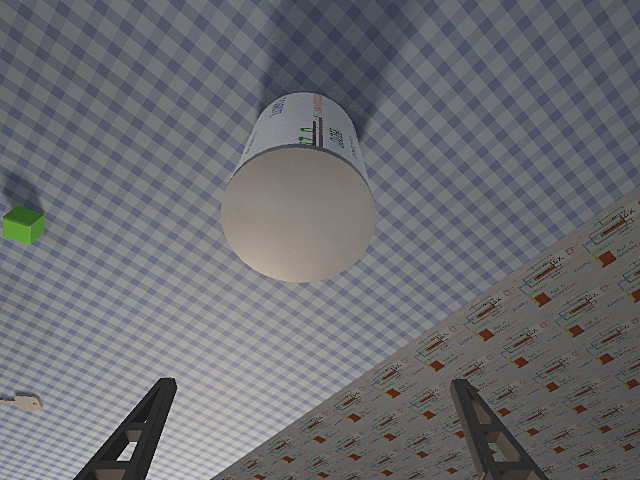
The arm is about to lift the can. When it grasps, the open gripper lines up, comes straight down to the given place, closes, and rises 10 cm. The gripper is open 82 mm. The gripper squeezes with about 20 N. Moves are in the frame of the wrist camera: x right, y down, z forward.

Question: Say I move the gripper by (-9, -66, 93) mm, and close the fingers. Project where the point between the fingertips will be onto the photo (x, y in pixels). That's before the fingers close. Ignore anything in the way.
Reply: (299, 197)

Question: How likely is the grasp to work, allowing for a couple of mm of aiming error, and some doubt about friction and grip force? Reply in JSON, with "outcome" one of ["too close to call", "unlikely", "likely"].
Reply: {"outcome": "likely"}
